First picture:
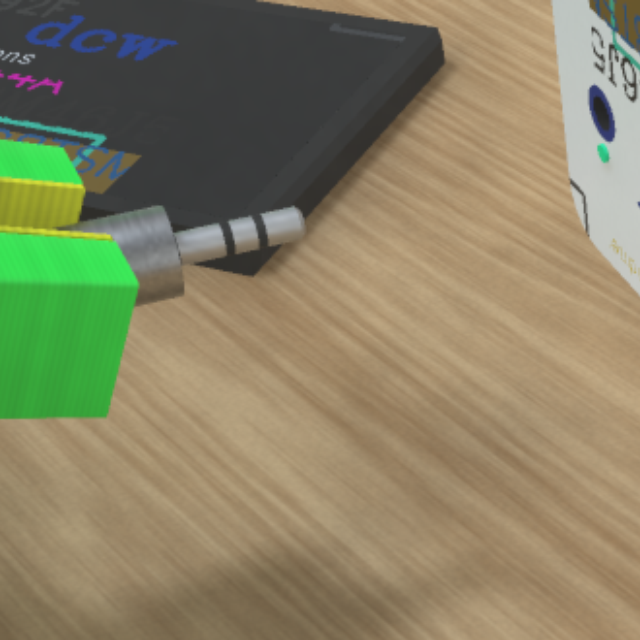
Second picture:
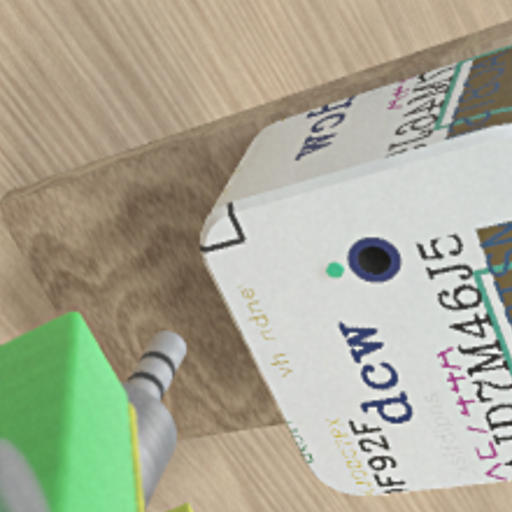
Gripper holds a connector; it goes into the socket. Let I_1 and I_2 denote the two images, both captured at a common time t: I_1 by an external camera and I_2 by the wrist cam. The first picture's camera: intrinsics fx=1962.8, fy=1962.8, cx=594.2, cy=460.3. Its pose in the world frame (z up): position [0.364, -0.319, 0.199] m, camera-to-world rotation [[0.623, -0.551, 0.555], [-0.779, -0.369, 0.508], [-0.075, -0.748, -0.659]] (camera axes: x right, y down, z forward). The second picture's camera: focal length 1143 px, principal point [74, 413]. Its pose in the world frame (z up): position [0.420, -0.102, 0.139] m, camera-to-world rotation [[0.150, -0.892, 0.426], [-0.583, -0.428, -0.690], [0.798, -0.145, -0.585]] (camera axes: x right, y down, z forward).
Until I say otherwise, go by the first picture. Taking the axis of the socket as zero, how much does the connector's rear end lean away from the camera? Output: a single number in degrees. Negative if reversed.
1

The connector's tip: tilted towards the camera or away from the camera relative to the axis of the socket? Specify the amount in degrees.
towards, 1°

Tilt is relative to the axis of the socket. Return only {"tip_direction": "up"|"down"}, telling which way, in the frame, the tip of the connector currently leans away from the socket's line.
{"tip_direction": "down"}

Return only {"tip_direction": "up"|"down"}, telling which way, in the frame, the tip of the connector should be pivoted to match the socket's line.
{"tip_direction": "up"}

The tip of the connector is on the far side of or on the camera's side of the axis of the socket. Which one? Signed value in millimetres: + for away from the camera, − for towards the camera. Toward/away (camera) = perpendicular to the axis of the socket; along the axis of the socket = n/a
16
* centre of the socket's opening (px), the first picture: [601, 113]
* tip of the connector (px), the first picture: [302, 221]
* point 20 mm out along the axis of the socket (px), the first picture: [423, 172]
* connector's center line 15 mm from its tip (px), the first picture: [162, 252]
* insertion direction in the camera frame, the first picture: [0.89, -0.34, 0.29]
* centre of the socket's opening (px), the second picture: [374, 260]
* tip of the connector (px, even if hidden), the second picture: [170, 343]
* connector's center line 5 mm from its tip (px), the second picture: [154, 372]
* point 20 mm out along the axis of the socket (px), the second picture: [333, 365]
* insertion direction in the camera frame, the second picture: [0.38, -0.63, 0.68]
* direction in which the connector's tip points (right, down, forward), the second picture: [0.35, -0.57, 0.75]
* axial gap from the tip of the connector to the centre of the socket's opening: 30 mm
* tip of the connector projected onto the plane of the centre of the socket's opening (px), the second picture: [256, 188]
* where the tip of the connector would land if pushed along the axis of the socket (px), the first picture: [557, 137]
